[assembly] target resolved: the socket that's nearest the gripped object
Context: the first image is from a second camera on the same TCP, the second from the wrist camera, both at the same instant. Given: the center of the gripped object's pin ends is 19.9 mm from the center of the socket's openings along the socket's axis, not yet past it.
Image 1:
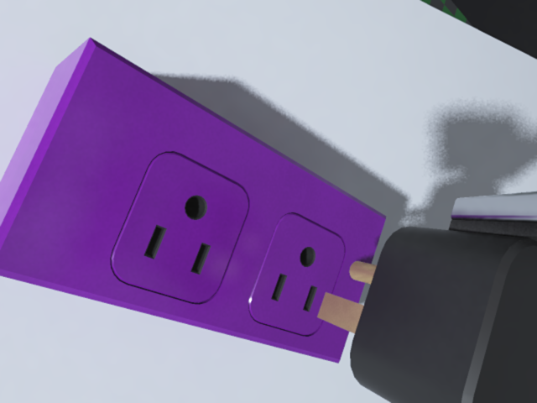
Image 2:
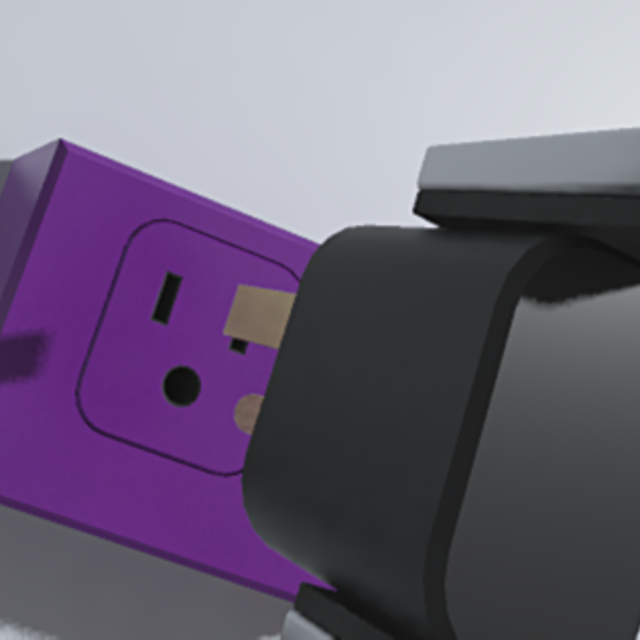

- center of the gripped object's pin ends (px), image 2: [263, 366]
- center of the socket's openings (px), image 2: [194, 347]
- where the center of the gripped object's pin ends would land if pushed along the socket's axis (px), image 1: [297, 275]

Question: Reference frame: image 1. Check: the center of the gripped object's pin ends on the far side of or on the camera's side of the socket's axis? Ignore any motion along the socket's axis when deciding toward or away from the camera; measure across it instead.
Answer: camera's side

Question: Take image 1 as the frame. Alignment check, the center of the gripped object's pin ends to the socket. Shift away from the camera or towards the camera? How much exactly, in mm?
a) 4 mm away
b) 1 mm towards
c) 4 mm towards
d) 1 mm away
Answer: d
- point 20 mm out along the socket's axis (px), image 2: [254, 365]

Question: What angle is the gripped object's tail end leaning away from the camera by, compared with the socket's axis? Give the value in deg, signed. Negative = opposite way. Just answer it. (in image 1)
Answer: -7.1

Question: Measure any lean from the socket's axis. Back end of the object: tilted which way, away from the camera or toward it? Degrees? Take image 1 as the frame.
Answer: Toward the camera, 7.1°
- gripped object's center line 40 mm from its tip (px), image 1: [497, 340]
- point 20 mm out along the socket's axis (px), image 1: [351, 292]
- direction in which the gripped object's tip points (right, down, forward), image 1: [-0.49, -0.03, 0.87]
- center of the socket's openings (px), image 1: [301, 276]

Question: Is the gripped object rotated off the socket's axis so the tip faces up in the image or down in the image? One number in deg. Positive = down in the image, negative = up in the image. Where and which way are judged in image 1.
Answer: +0.2

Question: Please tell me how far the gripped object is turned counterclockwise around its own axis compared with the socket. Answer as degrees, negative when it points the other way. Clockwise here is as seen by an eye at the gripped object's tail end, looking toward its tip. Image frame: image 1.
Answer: 0.0
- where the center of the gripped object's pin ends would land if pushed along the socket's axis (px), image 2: [202, 348]
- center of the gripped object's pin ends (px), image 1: [348, 292]
